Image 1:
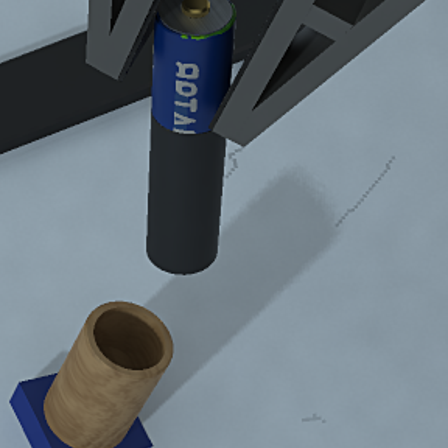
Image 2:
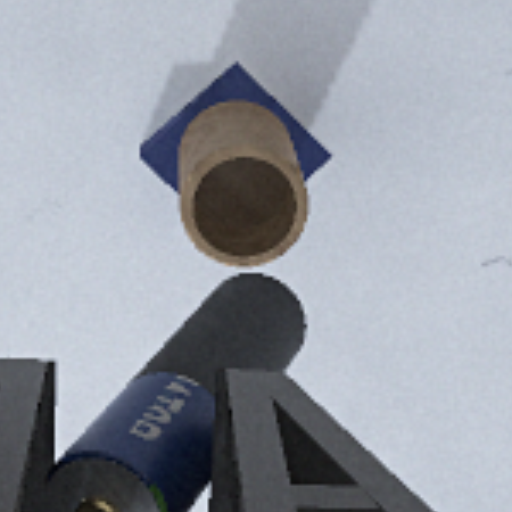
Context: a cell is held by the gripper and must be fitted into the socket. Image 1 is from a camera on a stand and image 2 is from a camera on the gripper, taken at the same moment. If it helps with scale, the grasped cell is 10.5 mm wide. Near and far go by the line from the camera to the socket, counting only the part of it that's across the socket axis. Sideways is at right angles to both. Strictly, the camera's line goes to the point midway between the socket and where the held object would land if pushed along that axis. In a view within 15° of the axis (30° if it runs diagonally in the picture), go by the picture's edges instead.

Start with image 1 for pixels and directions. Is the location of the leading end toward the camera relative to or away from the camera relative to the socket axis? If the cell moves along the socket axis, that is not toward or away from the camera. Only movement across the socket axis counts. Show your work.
Image 1: leading end at (181, 251), socket at (129, 338)
Image 2: leading end at (256, 320), socket at (244, 207)
Let g be the gap along the axis, d the offset away from image 1's camera, and s the offset to the right in image 1
s ≈ 0.2 mm
In image 1 it looks 14.9 mm out along the axis: 0.64 g + 0.77 d = 14.9
In image 2 it looks 11.4 mm out along the axis: 0.29 g - 0.93 d + 0.24 s = 11.4
Solving: g = 27.6 mm, d = -3.6 mm
Answer: toward
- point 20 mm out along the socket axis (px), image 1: (171, 265)
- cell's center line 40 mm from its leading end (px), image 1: (194, 35)
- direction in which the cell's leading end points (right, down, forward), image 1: [0.04, 0.64, 0.76]
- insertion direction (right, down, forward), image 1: [-0.25, 0.53, 0.81]
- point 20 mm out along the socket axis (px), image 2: (253, 262)
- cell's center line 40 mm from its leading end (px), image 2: (119, 493)
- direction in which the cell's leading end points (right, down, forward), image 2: [0.25, -0.21, 0.95]
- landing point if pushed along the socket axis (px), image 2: (243, 237)
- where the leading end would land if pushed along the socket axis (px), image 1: (122, 354)
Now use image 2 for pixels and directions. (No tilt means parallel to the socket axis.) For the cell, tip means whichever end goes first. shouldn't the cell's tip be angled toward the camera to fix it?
yes
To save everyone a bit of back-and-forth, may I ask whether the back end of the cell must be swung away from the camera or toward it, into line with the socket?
Away
